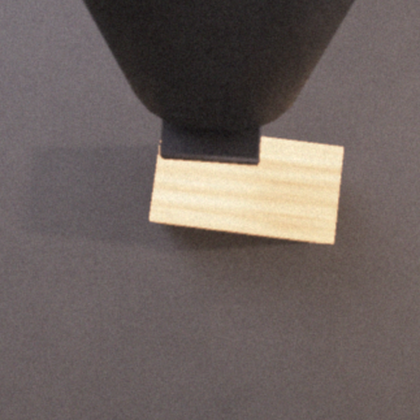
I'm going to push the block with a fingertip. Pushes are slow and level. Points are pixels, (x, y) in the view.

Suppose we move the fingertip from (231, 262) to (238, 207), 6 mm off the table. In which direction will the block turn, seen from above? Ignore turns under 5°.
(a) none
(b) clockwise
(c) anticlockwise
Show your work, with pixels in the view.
In the view, it goes mostly up.
The center of mass is at (243, 188). Projected to the push's height, it's at (241, 192).
The push's line passes through the center of mass.
Pushing up, through the center of mass, slides it with almost no turn.
Answer: a
